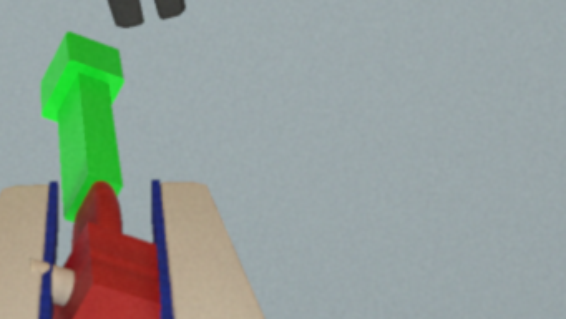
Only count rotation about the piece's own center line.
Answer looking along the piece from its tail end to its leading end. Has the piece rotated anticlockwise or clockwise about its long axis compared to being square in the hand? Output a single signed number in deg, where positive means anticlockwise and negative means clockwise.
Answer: -26
